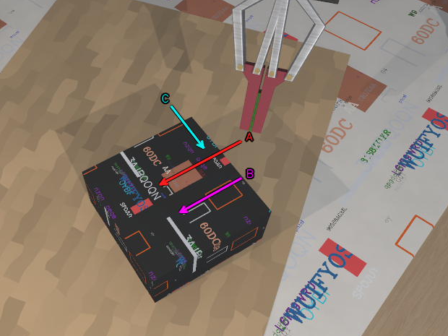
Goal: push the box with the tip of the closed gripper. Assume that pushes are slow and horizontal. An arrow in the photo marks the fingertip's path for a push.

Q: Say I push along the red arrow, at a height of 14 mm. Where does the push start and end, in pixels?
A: From [240, 141] to [160, 184]

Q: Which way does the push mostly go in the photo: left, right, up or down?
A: left

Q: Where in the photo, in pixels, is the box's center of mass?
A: [174, 206]

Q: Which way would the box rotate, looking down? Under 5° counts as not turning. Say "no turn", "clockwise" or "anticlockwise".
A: anticlockwise
